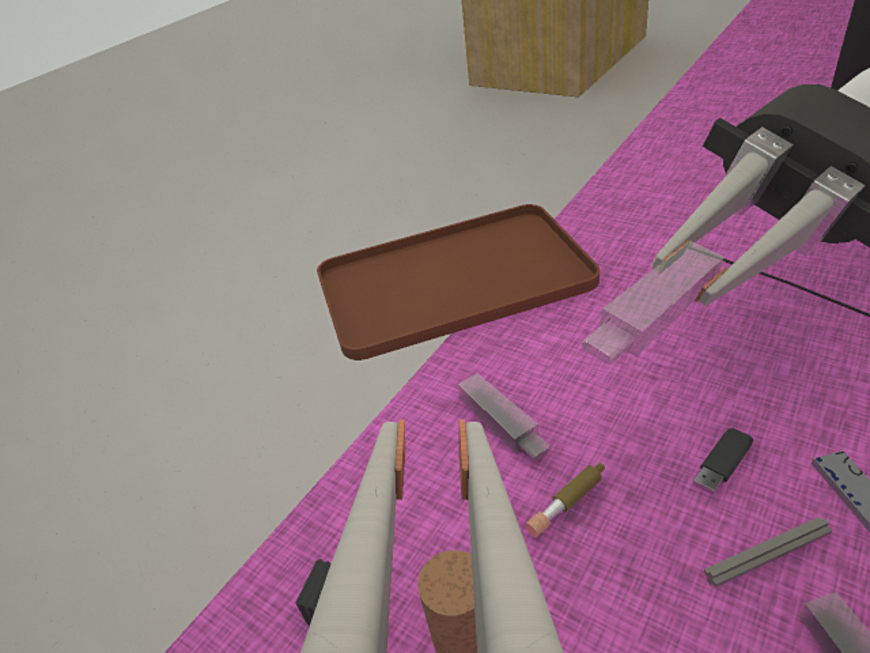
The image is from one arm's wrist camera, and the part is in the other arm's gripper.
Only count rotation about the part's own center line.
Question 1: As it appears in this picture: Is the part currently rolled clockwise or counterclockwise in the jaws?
Counterclockwise

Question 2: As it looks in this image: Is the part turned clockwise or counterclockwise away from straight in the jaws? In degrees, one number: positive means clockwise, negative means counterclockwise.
-11
